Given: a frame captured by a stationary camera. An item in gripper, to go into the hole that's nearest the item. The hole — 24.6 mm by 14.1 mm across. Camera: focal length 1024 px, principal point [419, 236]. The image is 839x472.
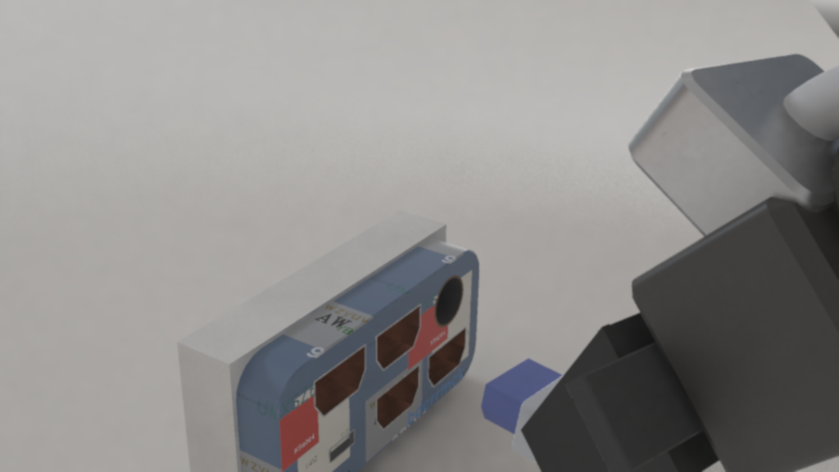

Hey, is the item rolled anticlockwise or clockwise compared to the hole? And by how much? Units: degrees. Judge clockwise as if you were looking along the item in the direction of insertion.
clockwise, 7.3°

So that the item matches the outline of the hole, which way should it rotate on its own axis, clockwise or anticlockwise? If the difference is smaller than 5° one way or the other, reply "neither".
anticlockwise

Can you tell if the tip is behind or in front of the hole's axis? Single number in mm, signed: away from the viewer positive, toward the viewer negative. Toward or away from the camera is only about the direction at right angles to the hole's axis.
-5

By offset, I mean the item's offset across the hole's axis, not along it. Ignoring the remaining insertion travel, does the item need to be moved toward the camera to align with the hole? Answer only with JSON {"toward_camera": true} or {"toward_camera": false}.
{"toward_camera": false}

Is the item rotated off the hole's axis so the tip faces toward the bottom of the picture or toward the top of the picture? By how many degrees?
up, 6.2°
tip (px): [502, 389]
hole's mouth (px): [398, 339]
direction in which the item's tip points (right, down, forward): [-0.79, -0.35, 0.51]
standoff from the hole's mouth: 42 mm
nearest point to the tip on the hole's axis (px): [512, 381]
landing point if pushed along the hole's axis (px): [387, 345]
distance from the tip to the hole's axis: 6 mm
